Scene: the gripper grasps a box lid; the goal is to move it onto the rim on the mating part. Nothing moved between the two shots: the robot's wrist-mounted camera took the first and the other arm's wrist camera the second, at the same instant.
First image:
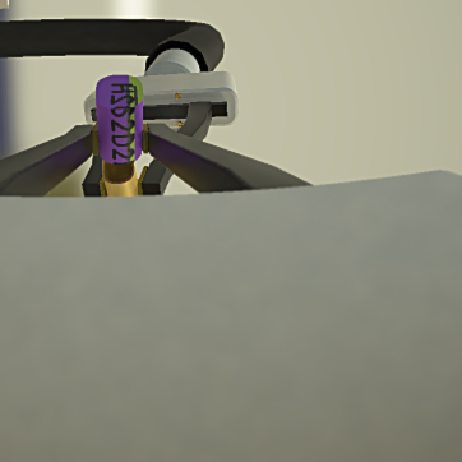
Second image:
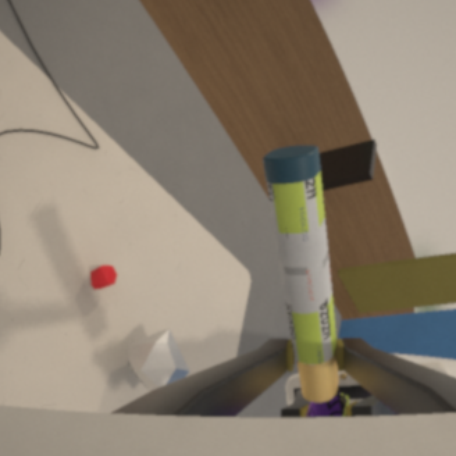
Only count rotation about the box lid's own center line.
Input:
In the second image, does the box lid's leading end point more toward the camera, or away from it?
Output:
Toward
